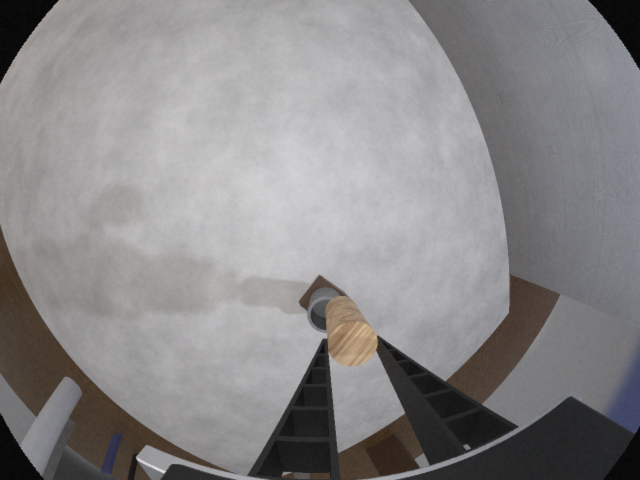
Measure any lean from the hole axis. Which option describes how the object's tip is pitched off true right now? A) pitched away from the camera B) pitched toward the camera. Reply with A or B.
A
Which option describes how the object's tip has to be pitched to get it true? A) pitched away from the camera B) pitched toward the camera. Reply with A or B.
B
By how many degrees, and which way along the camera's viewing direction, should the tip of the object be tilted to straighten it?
1.7° toward the camera
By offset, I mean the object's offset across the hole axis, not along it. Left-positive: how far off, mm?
-13 mm
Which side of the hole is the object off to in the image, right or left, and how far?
Right, 13 mm
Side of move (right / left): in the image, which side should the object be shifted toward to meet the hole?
Left
